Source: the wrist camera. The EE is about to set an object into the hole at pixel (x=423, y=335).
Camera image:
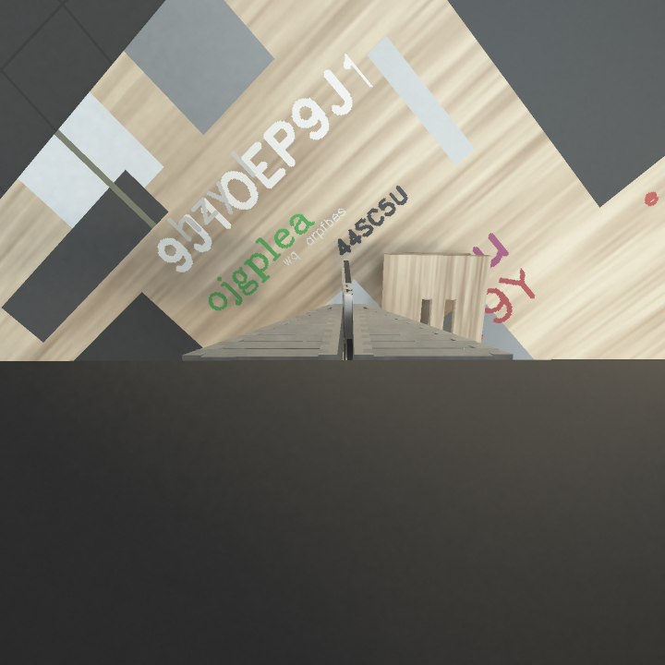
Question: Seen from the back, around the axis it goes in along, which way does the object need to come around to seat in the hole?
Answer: Clockwise
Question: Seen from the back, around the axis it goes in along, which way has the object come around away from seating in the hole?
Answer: Counterclockwise
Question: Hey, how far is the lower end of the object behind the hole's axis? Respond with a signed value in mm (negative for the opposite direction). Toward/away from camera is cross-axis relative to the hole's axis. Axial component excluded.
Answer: -21.7
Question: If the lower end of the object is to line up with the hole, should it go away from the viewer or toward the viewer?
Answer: away
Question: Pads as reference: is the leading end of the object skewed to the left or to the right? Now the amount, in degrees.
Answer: 1.9° left
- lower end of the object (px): [345, 298]
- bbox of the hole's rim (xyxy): [416, 299, 430, 368]
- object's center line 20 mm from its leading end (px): [347, 322]
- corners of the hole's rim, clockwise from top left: [422, 299], [430, 300], [425, 368], [416, 368]
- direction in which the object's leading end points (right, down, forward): [0.00, -0.36, 0.93]
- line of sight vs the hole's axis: 23.9°
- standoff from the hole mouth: 9.2 mm
